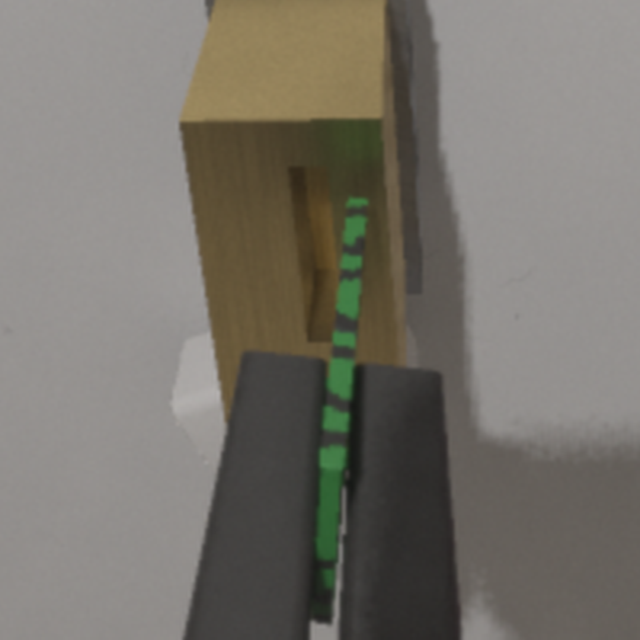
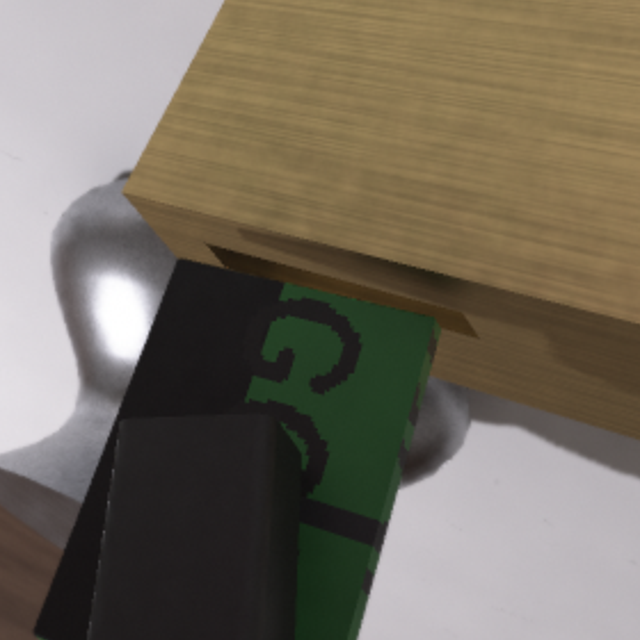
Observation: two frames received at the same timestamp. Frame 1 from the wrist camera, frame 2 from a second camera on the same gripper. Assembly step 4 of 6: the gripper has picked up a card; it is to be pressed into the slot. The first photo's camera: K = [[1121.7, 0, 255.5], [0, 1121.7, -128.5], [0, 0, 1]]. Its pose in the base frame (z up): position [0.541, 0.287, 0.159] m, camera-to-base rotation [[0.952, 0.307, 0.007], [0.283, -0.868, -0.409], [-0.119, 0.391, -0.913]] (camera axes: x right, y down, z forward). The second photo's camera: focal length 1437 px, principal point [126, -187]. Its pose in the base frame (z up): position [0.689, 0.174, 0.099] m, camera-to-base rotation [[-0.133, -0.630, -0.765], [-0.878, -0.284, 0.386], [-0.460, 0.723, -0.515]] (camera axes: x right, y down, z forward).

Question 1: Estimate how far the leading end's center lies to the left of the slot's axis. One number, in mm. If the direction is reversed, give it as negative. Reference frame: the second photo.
+2.3
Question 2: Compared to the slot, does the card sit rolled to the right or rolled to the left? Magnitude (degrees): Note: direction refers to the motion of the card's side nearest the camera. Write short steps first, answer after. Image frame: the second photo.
Across its leading end, its midline runs from [182, 261] to [439, 322]
Matched to the slot, that would run from [189, 269] to [433, 314]
So it's rolled about 7° to the right
Final answer: Right, 7°
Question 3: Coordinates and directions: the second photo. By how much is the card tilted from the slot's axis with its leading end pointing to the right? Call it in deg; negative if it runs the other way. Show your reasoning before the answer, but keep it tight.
Leading end at [304, 290]
10 mm back along its center line: [266, 403]
If it were straight, that would be at [255, 399]
The difference has a component of 11.7 px to the right
At about 12.62 px/mm, that's 11.7 / 12.62 = 0.9 mm
Its back end leans asin(0.9 / 10) = 5° that way, so its leading end points to the left
Final answer: -5
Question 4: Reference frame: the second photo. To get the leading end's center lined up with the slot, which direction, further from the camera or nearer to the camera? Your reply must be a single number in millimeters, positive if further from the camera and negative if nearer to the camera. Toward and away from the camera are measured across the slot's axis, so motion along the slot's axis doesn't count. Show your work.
The second photo: leading end at [304, 290], slot at [334, 288]
The first photo: leading end at [353, 274], slot at [316, 257]
Let g be the gap along the axis, d the offset away from the second photo's camera, and s the offset to the right in the second photo
s ≈ -2.3 mm
In the second photo it looks 1.3 mm out along the axis: 0.95 g + 0.32 d = 1.3
In the first photo it looks 4.3 mm across the axis (right is positive): -0.92 d - 0.4 s = 4.3
Solving: g = 2.6 mm, d = -3.7 mm
Final answer: +3.7
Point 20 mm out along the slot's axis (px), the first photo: [303, 396]
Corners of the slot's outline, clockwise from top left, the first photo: [287, 166], [327, 166], [343, 342], [307, 342]
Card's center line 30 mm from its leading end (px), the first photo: [328, 529]
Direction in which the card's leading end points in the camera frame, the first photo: [0.15, -0.47, 0.87]
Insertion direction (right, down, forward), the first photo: [0.12, -0.39, 0.91]
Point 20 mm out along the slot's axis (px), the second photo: [239, 508]
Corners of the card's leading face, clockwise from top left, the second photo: [178, 256], [436, 316], [442, 327], [186, 266]
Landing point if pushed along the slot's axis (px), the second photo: [316, 263]
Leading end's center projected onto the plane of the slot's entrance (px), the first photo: [353, 258]
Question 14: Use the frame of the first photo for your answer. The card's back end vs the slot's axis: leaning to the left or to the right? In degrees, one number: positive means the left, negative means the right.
+2
